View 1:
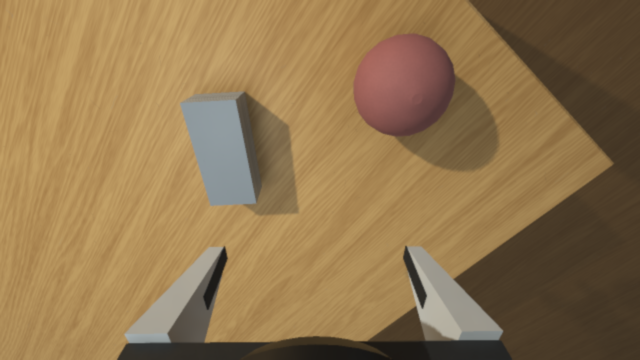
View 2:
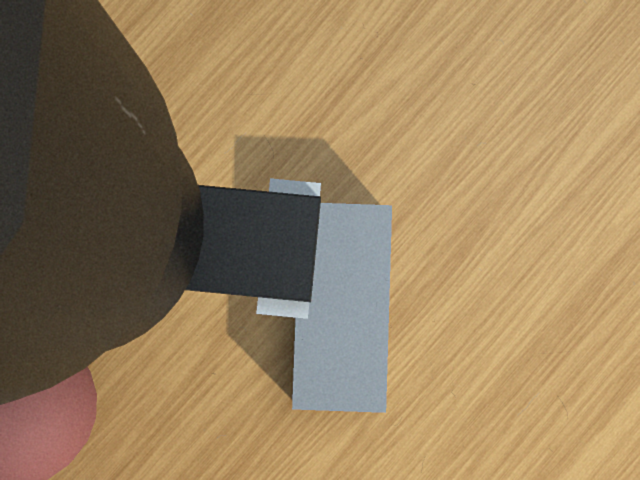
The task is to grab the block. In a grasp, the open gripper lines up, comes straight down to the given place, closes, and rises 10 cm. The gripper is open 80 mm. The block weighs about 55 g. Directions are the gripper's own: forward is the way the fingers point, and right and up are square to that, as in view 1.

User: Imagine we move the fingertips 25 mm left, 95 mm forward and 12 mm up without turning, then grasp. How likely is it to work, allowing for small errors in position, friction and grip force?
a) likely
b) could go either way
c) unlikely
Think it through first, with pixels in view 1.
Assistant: Open fingertips: (226, 146) and (335, 147)
Their height above the table: 5 mm
Way in: a finger hits the block at (218, 162).
Answer: c
